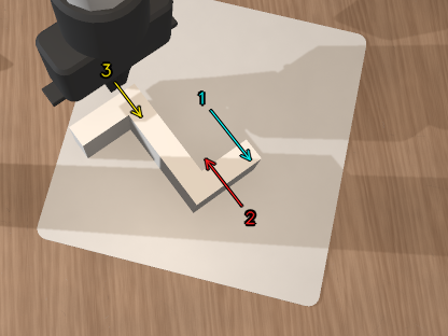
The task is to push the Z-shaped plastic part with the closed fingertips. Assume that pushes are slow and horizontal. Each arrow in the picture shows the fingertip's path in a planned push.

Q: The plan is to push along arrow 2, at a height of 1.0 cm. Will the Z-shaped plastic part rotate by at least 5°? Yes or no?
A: Yes
